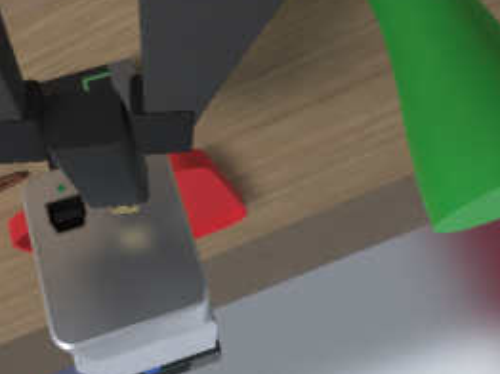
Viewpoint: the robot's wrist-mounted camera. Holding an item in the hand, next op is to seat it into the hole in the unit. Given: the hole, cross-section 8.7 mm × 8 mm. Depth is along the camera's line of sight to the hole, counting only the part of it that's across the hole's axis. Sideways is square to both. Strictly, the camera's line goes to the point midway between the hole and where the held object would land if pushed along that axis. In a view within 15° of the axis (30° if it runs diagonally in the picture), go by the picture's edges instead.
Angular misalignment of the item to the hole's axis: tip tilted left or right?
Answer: right
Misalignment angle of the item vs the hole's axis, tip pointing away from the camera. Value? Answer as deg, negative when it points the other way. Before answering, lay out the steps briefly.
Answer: If it were straight, the item would be seen about 19° from end-on
It's seen about 17° from end-on
Its tail end leans 19 - 17 = 2° towards the camera, so its tip points away from the camera
Answer: +2
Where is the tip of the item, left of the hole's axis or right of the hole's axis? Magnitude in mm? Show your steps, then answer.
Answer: Tip at [125, 197], hole at [67, 214]
Gap along the axis ≈ 7.5 mm
Pushed straight in, it lands at [128, 207]
Its miss has a component of 58.1 px right
Scale that way ≈ 4.25 px/mm
Offset = 58.1 / 4.25 = 13.7 mm
Answer: right, 13.7 mm
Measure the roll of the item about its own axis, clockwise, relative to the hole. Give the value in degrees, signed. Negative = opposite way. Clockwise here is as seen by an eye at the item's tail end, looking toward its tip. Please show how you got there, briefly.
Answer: Across its tip, its midline runs from [108, 199] to [142, 196]
Matched to the hole, that would run from [108, 203] to [142, 192]
So it's rolled about 12° clockwise
Answer: +12
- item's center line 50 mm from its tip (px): [83, 120]
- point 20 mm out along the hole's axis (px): [49, 186]
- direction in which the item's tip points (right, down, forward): [0.02, 0.38, 0.93]
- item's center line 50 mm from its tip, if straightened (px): [91, 103]
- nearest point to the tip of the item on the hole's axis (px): [61, 204]
